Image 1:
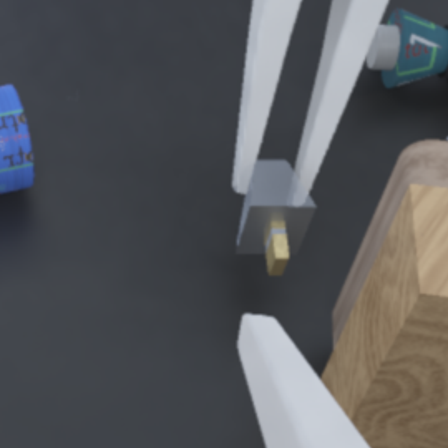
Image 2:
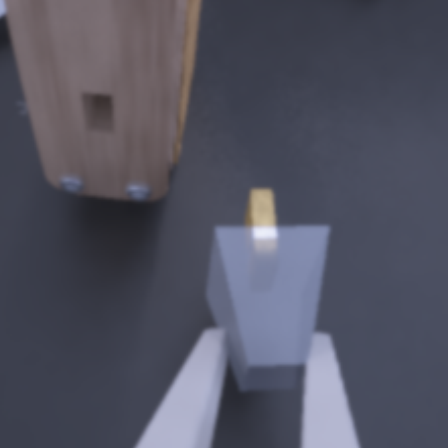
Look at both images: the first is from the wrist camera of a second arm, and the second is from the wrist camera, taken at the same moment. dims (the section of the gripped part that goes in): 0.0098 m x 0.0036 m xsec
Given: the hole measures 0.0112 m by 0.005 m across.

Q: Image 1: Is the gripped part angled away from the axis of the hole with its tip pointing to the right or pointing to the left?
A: right
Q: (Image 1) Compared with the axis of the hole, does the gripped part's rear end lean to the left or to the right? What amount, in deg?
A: 6 deg left
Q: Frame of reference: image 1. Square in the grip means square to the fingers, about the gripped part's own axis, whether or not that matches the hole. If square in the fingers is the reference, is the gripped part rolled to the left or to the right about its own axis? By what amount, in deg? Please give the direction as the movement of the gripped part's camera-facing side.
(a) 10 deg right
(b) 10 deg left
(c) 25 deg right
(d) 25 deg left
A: b
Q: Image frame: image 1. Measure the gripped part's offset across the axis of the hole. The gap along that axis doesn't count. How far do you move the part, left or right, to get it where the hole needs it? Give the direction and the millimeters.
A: 31.0 mm right
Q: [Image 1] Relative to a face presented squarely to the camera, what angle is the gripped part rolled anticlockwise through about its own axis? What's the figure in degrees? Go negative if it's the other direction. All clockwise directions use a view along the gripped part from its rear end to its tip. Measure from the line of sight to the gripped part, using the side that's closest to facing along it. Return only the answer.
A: 15
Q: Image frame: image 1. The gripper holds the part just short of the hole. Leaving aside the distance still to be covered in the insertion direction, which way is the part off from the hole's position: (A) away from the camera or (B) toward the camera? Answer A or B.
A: A
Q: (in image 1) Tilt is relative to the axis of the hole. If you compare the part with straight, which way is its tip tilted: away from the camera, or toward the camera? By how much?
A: Away from the camera, 6 degrees
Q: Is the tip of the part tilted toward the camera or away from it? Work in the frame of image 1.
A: away
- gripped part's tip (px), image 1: [278, 266]
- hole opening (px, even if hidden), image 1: [400, 268]
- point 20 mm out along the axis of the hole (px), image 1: [396, 208]
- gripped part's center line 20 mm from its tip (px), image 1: [271, 206]
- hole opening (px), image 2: [98, 113]
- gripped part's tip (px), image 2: [257, 203]
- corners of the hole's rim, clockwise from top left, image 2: [81, 91], [112, 95], [115, 133], [86, 130]
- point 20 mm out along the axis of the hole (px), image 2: [75, 224]
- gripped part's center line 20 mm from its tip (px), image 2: [266, 309]
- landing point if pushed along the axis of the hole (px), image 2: [260, 175]
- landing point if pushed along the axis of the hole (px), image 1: [278, 283]
